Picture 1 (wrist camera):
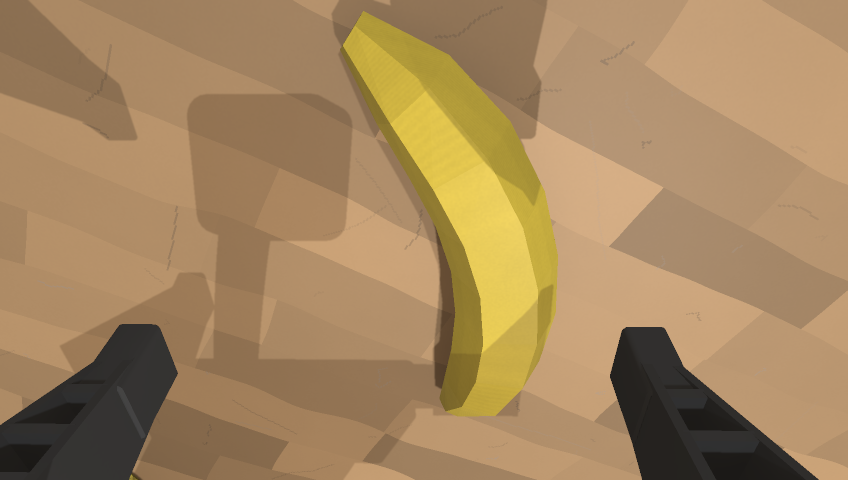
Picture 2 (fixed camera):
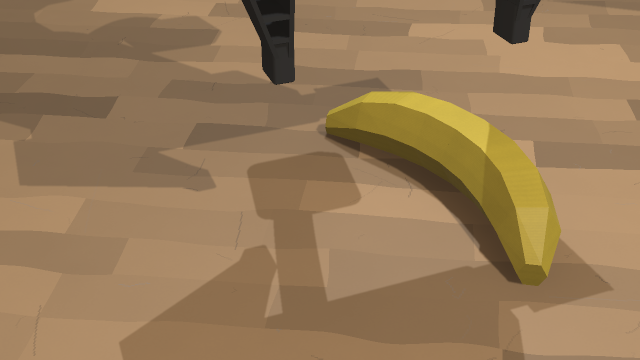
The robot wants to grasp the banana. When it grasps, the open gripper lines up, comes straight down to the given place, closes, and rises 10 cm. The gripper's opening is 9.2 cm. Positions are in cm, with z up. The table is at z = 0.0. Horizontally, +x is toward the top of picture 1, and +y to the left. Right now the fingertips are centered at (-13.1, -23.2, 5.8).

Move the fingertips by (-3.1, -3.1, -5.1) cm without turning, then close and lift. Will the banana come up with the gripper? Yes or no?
Yes

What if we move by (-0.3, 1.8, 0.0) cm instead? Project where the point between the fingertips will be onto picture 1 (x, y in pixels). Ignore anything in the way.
(305, 358)
